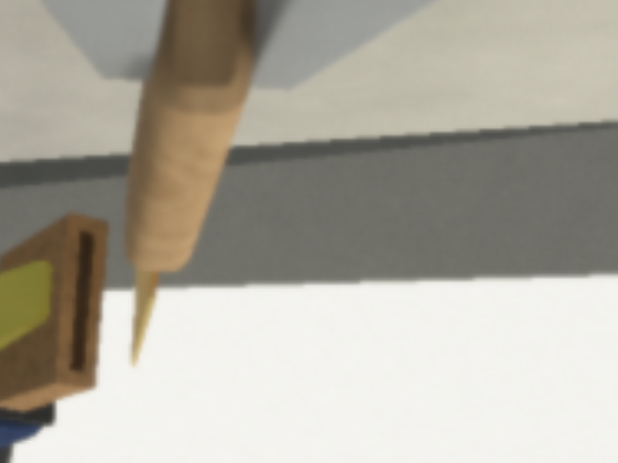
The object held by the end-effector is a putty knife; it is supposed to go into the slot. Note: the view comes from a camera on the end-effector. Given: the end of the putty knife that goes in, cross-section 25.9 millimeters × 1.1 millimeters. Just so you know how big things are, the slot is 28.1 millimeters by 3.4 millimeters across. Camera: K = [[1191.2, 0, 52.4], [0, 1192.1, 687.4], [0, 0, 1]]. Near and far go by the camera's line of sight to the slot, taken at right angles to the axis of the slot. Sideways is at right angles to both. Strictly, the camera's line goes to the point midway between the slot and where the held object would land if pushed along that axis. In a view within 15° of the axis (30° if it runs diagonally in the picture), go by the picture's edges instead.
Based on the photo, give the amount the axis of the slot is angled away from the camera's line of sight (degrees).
29
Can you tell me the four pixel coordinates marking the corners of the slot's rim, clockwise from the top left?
(80, 230), (94, 233), (84, 372), (69, 370)
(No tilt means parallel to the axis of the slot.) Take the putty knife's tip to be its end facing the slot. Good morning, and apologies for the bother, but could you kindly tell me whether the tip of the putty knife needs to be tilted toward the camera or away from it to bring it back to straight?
Toward
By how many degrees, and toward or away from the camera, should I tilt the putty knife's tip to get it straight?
22 degrees, toward the camera.
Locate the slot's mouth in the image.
(82, 301)
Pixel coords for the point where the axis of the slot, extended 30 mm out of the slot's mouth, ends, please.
(155, 268)
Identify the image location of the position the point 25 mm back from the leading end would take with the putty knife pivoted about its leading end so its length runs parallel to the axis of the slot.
(198, 286)
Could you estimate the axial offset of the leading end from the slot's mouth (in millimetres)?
0.5
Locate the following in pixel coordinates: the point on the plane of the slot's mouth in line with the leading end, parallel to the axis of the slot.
(133, 312)
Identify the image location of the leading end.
(134, 312)
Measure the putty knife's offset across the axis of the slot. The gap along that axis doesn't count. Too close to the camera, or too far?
Too far.
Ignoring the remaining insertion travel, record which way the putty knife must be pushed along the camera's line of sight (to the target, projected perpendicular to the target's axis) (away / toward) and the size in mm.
Toward, 10.3 mm
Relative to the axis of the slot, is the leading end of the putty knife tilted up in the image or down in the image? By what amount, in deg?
13 degrees down
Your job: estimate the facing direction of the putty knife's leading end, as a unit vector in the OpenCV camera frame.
[0.00, -0.04, 1.00]
